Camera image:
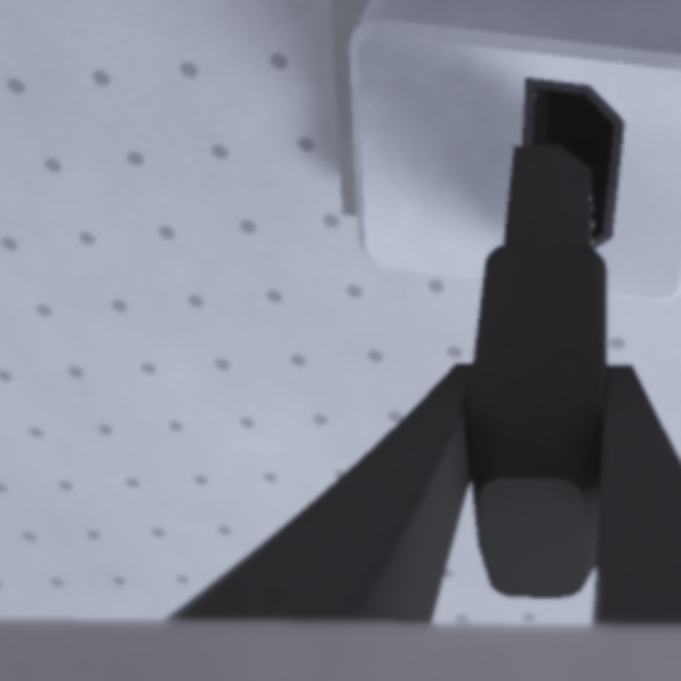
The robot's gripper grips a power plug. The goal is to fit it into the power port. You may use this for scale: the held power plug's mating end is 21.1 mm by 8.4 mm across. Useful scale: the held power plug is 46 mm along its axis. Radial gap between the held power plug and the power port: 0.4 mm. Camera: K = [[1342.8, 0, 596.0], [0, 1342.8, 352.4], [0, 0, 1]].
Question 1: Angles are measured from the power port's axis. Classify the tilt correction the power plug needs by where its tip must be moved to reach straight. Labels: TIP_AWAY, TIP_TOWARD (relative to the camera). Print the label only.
TIP_AWAY
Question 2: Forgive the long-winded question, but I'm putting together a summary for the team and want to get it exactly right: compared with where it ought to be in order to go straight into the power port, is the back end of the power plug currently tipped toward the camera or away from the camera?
Away
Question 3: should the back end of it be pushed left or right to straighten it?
left
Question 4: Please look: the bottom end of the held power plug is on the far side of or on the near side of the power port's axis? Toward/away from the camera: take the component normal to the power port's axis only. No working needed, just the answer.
far side
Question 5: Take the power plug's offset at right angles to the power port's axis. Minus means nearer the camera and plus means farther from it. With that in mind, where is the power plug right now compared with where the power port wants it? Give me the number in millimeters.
+2.5 mm
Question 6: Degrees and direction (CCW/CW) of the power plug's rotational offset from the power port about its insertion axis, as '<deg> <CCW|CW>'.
5 CCW
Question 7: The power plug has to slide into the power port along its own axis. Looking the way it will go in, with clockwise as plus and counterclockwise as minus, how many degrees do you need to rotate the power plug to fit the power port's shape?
+5°
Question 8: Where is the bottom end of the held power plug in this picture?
[555, 220]
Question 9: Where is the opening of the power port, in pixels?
[569, 175]
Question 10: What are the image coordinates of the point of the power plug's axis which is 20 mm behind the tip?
[547, 341]
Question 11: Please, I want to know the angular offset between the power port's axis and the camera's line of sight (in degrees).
33
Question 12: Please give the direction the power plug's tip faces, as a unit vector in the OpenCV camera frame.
[0.02, -0.69, 0.72]
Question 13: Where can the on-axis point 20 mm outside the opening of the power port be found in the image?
[548, 278]
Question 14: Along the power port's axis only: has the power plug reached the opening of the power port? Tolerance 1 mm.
no
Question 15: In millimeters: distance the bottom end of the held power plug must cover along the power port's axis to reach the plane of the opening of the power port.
5.9 mm
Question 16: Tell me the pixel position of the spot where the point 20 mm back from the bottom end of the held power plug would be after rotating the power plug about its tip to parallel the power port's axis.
[531, 330]
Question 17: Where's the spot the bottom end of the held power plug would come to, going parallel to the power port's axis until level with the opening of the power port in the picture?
[561, 192]
